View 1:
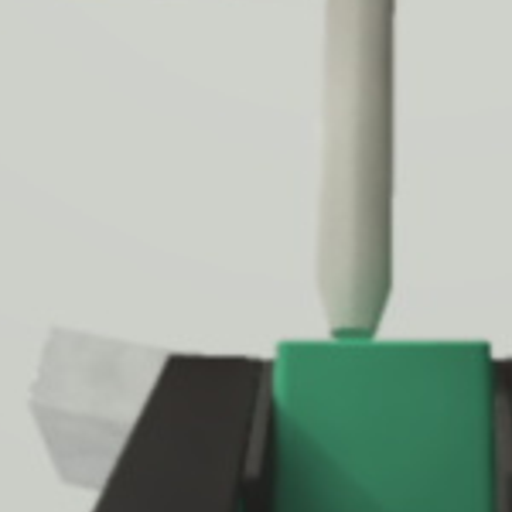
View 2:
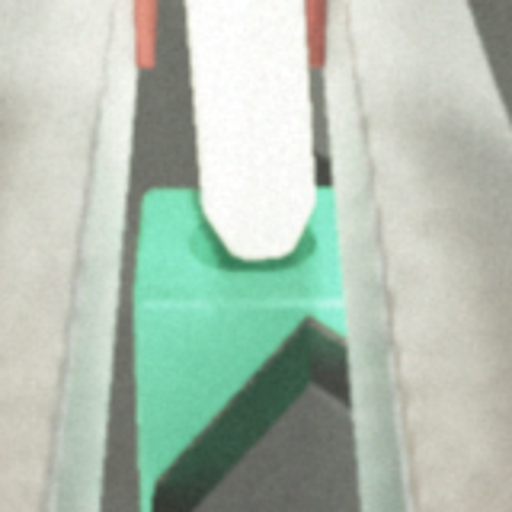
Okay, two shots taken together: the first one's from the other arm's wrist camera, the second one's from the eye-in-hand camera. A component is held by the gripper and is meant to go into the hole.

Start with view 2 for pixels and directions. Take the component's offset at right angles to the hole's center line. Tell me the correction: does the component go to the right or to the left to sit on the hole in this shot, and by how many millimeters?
To the left, 0.8 millimeters

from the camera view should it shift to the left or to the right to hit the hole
to the left

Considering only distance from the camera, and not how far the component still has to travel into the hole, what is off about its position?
It is too close to the camera

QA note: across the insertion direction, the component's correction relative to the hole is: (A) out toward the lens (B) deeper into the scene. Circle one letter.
B

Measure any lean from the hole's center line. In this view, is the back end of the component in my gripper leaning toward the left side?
Yes
